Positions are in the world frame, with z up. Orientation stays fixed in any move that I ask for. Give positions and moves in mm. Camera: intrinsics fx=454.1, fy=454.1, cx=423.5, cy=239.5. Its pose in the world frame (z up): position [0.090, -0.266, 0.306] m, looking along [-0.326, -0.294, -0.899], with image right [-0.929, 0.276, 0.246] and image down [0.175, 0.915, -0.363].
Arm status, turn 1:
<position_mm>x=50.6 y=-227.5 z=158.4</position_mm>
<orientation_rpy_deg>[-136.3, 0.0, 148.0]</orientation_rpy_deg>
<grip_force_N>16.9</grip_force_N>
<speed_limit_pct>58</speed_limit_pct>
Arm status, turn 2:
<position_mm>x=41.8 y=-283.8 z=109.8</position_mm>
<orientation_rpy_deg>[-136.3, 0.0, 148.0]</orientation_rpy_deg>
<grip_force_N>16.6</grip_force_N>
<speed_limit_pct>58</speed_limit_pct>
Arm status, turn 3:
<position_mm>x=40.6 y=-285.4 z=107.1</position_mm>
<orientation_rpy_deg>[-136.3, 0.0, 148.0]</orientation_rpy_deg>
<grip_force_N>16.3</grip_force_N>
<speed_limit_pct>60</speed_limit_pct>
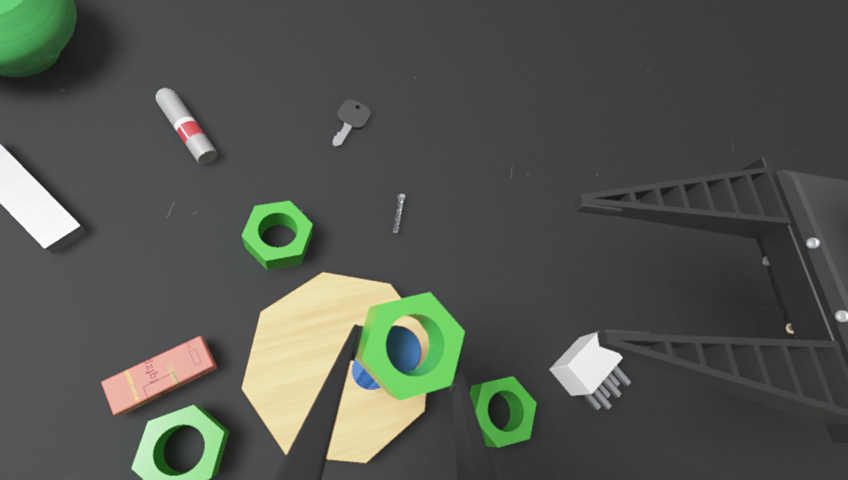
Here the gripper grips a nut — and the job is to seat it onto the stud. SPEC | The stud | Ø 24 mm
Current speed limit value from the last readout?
60%

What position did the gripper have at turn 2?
x=41.8 y=-283.8 z=109.8

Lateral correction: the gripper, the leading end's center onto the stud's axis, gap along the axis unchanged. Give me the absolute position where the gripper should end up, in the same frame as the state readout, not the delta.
x=42.8 y=-283.6 z=107.1

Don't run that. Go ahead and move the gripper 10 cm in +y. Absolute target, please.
x=40.6 y=-185.4 z=107.1
